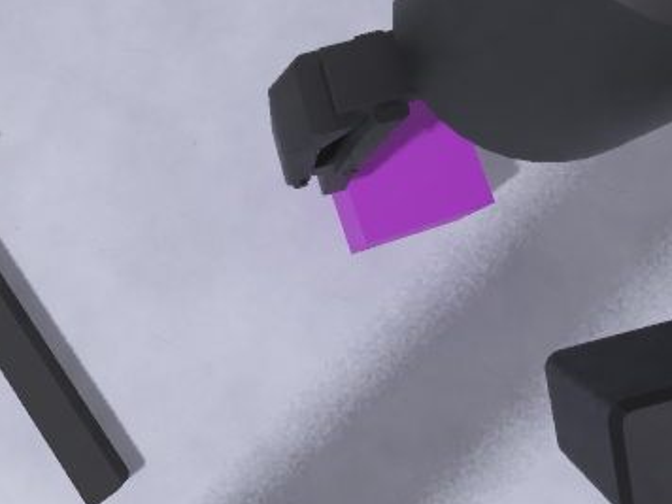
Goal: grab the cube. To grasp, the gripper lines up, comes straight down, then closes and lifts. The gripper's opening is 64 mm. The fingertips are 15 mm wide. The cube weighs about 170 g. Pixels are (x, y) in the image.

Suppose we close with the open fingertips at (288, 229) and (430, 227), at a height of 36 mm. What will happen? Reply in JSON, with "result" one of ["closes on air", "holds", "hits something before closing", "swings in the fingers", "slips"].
{"result": "hits something before closing"}
